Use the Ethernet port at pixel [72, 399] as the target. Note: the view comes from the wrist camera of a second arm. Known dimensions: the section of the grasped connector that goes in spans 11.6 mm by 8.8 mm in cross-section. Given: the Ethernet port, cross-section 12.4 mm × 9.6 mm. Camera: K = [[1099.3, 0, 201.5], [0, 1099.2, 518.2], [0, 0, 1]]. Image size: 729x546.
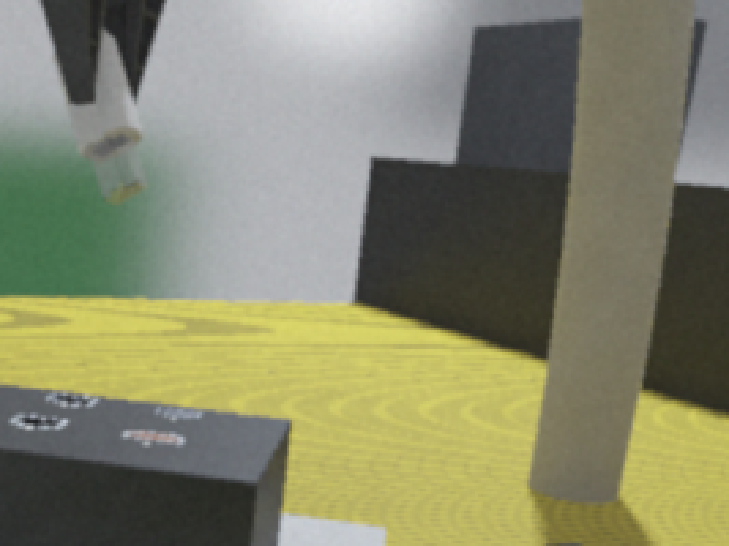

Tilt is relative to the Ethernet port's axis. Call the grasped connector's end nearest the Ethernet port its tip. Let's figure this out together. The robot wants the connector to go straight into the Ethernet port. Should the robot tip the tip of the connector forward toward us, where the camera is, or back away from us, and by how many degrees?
Back away from us, 29 degrees.
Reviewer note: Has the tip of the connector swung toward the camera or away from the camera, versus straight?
The tip has swung 29° toward the camera.
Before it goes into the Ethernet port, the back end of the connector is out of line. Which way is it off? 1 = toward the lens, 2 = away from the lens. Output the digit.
2
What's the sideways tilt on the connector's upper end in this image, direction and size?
Left, 18°
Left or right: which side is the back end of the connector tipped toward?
Left
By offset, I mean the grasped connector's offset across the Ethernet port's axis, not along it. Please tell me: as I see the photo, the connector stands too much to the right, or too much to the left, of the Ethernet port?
Too much to the right
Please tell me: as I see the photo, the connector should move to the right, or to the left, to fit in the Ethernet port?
To the left
